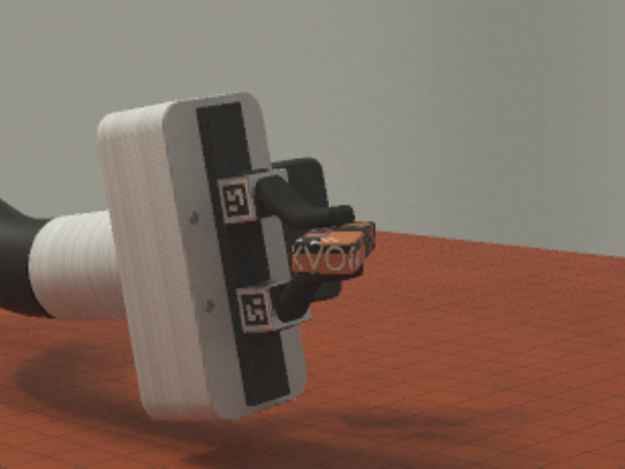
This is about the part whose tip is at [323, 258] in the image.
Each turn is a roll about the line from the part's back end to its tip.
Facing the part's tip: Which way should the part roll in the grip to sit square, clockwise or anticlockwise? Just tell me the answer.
anticlockwise
